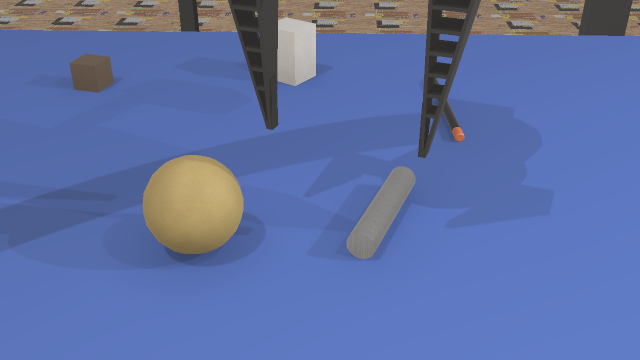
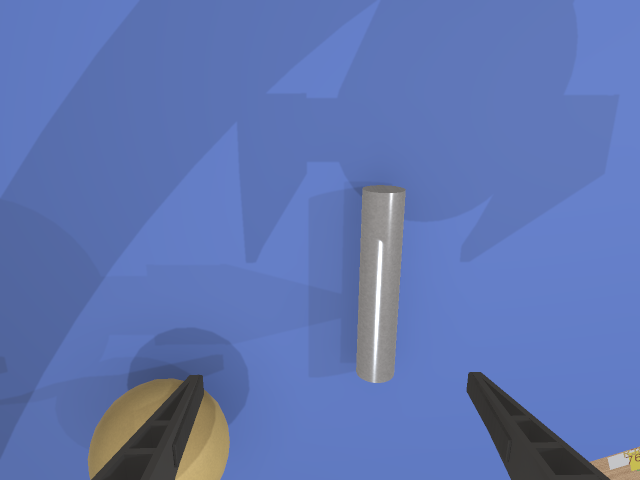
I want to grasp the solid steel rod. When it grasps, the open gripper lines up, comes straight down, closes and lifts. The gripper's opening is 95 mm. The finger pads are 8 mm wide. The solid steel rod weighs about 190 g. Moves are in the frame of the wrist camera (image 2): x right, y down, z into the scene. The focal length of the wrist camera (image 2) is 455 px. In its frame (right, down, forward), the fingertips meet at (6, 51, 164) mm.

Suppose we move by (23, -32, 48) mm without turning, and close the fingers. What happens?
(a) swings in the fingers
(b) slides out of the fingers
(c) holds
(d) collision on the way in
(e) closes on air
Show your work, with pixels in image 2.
Open fingertips: (280, 283) and (484, 282)
Their height above the table: 9 mm
Way in: clear.
The fingers overlap it by 10 mm from their tips.
Width at the pads: 18 mm
Once gripped, the pads press on it head-on.
Weight: about 190 g
Center of mass: (379, 286), 2 mm horizontally from the middle of where it's gripped
The pads can hold that.
Answer: c

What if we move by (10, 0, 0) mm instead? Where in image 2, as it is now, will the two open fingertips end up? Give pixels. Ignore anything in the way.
(230, 384) and (494, 381)

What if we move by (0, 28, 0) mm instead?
(203, 461) and (467, 457)
